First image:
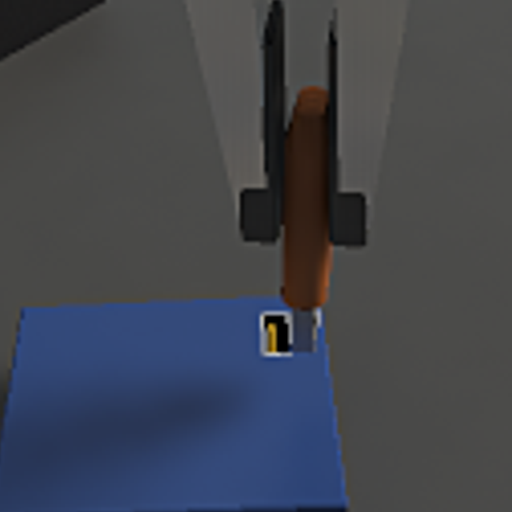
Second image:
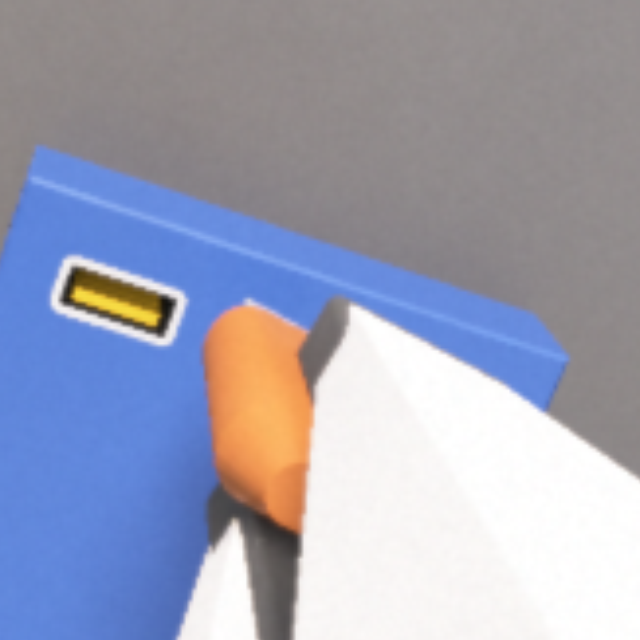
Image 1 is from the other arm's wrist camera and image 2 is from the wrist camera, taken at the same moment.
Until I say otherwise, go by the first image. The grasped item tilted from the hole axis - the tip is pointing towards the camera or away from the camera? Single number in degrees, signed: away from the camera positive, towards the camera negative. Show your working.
Tip at (305, 334)
50 mm back along its center line: (311, 103)
If it were straight, that would be at (300, 107)
The difference has a component of 3.9 px away from the camera
At about 2.81 px/mm, that's 3.9 / 2.81 = 1.4 mm
Its back end leans asin(1.4 / 50) = 2° that way, so its tip points towards the camera
=> -2

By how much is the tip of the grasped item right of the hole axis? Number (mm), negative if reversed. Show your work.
Tip at (305, 334), hole at (277, 333)
Gap along the axis ≈ 12.8 mm
Pushed straight in, it lands at (305, 385)
Its miss has a component of 27.6 px right
Scale that way ≈ 4.91 px/mm
Offset = 27.6 / 4.91 = 5.6 mm
=> +5.6

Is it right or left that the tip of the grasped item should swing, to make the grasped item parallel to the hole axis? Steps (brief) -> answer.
Tip at (305, 334)
50 mm back along its center line: (311, 103)
If it were straight, that would be at (300, 107)
The difference has a component of 11.3 px right
At about 5.73 px/mm, that's 11.3 / 5.73 = 2.0 mm
Its back end leans asin(2.0 / 50) = 2° that way, so its tip points left
=> Right

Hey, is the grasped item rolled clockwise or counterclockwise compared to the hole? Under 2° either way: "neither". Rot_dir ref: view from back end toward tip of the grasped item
Clockwise

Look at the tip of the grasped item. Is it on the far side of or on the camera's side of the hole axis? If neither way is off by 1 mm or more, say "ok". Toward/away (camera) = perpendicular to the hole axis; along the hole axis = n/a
Camera's side

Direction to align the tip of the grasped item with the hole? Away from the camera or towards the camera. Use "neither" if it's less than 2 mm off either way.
Away
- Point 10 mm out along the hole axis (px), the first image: (275, 295)
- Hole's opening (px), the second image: (118, 301)
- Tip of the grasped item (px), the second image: (286, 343)
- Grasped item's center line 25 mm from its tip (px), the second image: (308, 415)
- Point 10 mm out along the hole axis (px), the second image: (117, 327)
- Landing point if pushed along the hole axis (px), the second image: (276, 308)
